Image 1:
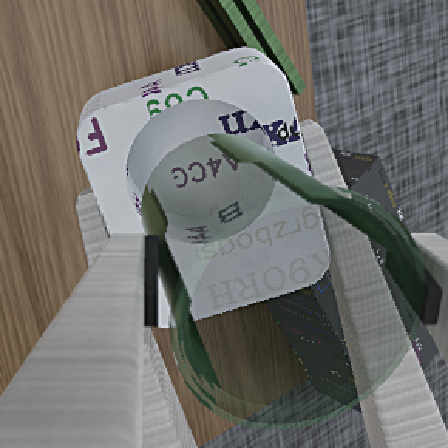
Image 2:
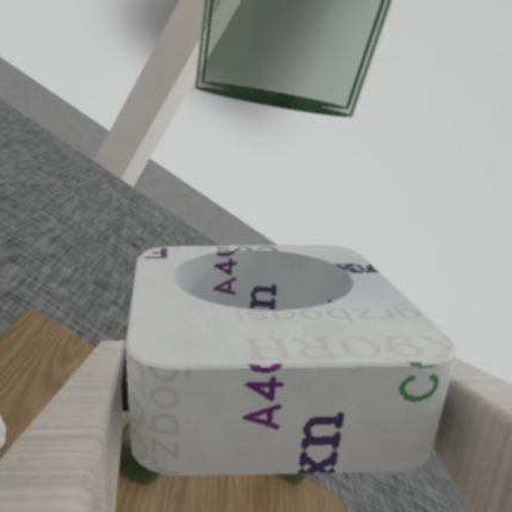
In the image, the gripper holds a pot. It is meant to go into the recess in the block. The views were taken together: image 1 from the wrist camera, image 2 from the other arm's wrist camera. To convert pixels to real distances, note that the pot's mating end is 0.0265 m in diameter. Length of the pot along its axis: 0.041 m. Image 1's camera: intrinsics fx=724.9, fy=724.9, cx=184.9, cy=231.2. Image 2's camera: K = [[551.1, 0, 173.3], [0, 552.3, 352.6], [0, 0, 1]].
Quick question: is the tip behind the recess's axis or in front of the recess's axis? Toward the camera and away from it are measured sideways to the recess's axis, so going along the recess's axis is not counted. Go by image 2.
behind
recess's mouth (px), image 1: (201,174)
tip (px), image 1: (214,207)
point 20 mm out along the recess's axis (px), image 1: (211,207)
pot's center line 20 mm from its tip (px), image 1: (250,251)
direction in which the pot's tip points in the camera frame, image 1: [-0.23, -0.37, 0.90]
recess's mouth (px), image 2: (261,275)
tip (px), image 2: (273,101)
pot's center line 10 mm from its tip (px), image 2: (288,32)
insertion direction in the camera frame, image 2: [0.01, 0.89, 0.46]
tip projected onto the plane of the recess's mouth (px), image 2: (261,269)
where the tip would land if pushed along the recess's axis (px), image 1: (199,157)
